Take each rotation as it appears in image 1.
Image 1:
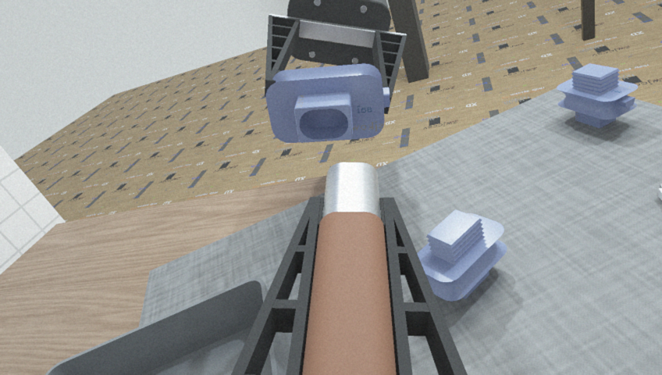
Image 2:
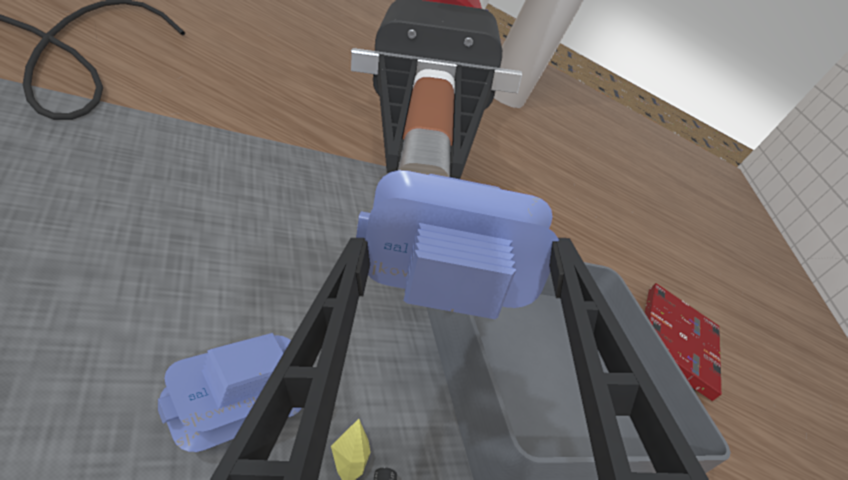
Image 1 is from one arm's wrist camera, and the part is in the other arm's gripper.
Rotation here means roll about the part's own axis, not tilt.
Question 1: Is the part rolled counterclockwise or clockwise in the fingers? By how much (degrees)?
13.1° counterclockwise
